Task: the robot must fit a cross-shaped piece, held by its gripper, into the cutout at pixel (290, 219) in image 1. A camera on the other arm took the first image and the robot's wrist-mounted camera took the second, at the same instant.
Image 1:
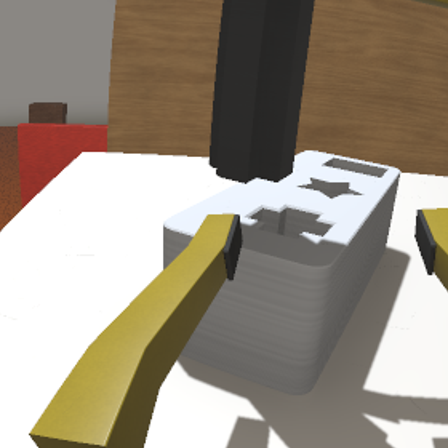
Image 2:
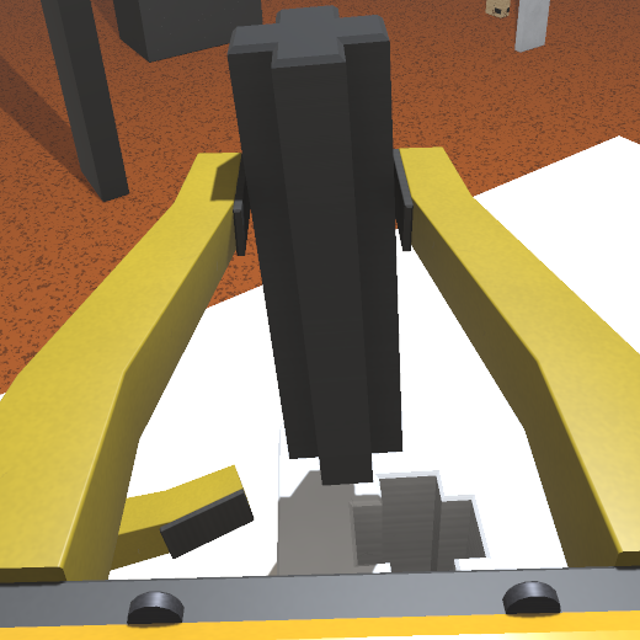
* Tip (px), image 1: [250, 171]
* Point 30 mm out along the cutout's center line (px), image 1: [299, 150]
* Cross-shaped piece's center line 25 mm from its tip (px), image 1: [256, 107]
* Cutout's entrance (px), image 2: [416, 528]
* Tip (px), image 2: [344, 437]
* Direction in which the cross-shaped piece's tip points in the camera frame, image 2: [0.08, 0.86, 0.50]
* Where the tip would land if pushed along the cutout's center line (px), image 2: [346, 491]
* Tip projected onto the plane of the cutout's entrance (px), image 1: [245, 226]

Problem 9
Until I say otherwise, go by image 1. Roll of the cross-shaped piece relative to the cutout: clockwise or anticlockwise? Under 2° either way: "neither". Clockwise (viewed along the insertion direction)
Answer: neither

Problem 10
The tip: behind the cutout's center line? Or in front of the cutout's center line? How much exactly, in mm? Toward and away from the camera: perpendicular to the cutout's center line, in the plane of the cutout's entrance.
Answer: In front, 12.2 mm

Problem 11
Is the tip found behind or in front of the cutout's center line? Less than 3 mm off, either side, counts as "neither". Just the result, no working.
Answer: In front

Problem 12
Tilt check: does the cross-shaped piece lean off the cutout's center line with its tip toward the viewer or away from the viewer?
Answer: Away

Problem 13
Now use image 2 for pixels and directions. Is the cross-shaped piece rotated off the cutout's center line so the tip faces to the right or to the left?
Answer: Right

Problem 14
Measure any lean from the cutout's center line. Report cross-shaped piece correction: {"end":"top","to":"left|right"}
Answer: {"end":"top","to":"right"}

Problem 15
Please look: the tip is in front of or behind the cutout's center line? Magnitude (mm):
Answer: Behind, 10.2 mm

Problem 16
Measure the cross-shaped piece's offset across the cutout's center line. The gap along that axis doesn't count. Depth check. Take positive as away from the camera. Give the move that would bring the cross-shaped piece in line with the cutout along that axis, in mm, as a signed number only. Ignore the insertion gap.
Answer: -10.2
